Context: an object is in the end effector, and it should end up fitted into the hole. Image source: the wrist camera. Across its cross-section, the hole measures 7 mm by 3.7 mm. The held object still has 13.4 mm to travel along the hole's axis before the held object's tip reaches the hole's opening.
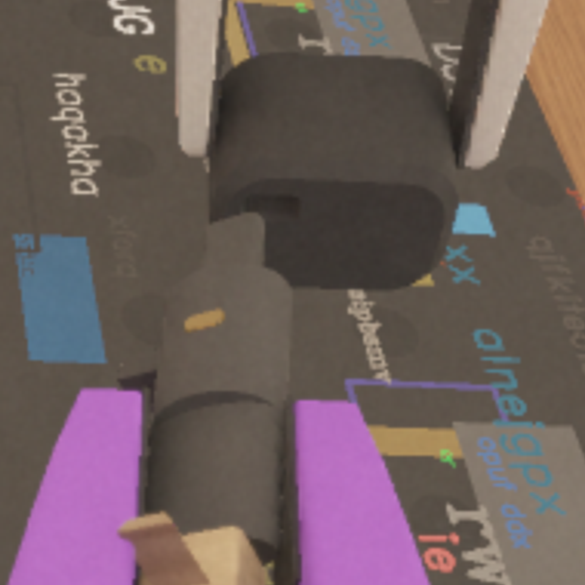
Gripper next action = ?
Tilt the object's rear end 3.0° right, pivoting on its tip. Twist it 26.2° clockwise, as seen from its rear end. Shift the object 4.1 mm right and 9.3 mm away from the camera. Then guide it straight in.
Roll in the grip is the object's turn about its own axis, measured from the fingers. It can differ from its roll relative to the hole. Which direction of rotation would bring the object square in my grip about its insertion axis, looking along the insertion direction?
Clockwise
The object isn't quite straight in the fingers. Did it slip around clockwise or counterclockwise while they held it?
It slipped around counterclockwise, 26.1 degrees.
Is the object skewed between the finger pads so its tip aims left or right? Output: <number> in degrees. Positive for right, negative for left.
3.2
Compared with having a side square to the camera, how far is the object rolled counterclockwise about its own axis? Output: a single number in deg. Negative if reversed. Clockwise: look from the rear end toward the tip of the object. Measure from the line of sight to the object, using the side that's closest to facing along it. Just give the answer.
24.0
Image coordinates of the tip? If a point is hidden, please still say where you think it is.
[235, 227]
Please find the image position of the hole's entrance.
[272, 207]
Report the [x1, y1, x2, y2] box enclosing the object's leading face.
[205, 211, 265, 242]
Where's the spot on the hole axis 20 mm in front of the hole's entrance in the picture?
[273, 332]
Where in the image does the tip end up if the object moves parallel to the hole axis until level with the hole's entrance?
[235, 145]
